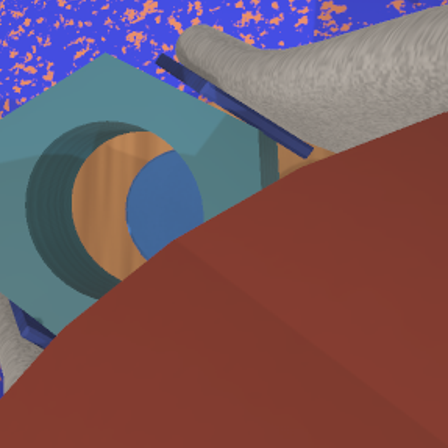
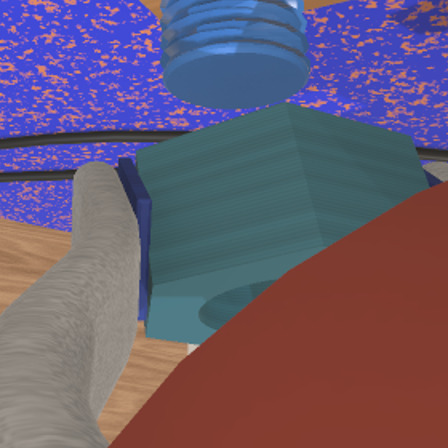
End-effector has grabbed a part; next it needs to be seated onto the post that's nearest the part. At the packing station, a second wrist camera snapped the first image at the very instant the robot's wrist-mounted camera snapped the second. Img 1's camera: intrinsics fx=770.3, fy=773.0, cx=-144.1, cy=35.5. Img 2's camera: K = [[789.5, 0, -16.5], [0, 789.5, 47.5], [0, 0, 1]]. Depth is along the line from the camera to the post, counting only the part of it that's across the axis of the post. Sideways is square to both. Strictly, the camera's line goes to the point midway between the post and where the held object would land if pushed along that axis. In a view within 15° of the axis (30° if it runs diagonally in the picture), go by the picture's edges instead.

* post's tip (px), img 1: (189, 211)
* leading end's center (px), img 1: (146, 208)
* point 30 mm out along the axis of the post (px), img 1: (128, 177)
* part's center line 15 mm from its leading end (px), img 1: (119, 209)
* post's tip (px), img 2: (234, 83)
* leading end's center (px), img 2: (258, 177)
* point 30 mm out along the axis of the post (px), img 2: (244, 267)
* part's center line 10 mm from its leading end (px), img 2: (272, 238)
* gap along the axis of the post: 15.8 mm
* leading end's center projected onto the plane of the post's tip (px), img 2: (252, 85)
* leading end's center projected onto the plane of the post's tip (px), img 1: (177, 223)

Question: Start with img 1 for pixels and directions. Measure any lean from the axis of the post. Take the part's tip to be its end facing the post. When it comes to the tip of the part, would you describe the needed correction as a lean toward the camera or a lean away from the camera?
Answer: Toward

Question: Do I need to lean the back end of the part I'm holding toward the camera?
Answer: No.

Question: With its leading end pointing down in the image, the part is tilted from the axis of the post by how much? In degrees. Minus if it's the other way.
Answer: -7

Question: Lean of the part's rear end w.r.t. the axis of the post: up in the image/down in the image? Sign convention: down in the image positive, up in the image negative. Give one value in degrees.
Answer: 7

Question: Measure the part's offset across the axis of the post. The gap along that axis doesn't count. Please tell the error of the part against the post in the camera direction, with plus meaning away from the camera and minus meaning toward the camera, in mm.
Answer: +0.9 mm

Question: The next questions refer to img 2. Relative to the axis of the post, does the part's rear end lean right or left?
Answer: right

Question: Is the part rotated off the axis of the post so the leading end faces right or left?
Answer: left

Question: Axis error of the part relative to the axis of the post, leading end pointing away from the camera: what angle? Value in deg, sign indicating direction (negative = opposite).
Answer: 8
